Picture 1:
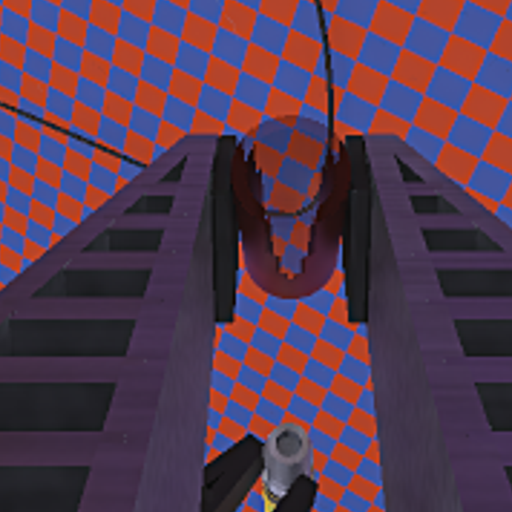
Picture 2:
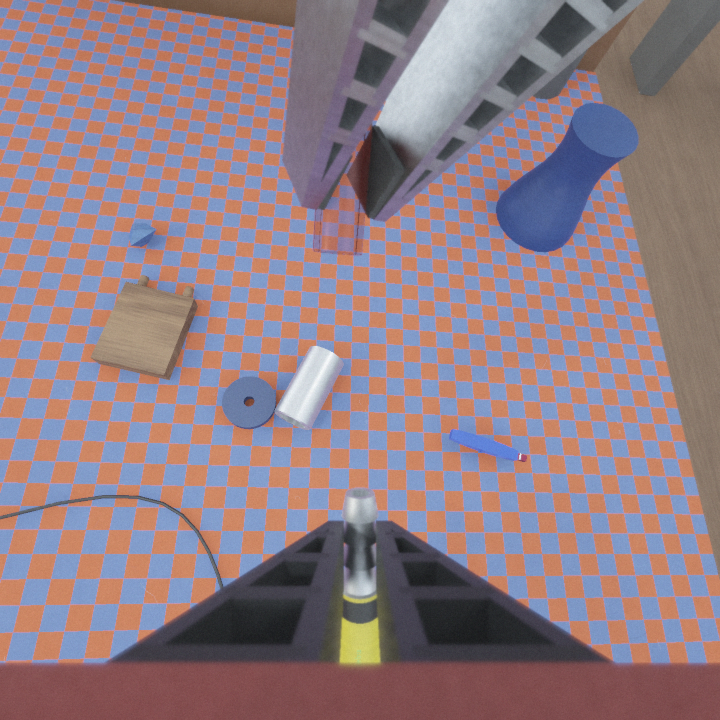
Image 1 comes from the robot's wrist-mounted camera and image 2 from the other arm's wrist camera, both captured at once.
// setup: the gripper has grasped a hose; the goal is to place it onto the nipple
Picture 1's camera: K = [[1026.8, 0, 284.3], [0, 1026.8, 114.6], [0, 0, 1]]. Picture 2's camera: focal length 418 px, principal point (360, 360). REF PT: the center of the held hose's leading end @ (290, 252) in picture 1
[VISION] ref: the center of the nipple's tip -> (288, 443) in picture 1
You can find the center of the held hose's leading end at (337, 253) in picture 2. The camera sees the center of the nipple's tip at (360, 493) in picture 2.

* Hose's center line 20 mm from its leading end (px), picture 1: (290, 207)
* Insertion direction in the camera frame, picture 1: [0.00, 0.52, 0.85]
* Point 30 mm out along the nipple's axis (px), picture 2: (360, 380)
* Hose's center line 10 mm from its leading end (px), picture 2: (340, 214)
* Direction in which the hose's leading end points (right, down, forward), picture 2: [-0.08, 0.98, 0.21]
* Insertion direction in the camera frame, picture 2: [0.00, 1.00, 0.09]
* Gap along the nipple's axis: 63 mm
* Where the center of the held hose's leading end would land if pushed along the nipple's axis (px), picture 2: (338, 480)
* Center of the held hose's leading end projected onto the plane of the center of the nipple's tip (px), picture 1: (289, 387)
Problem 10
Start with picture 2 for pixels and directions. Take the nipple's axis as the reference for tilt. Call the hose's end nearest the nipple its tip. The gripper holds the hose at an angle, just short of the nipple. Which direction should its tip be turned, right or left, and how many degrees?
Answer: Right, 4 degrees
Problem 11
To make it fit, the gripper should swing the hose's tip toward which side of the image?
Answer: Right
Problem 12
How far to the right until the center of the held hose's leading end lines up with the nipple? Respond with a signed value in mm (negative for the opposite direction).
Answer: +6
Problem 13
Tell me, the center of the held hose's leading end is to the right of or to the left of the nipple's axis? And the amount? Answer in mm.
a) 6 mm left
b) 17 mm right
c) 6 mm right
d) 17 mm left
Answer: a
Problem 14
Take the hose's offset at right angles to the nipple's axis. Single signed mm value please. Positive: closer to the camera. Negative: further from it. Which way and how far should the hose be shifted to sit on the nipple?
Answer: 9
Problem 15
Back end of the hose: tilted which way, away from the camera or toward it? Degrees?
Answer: Toward the camera, 7°
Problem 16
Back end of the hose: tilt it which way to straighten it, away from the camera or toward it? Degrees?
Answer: Away from the camera, 7°
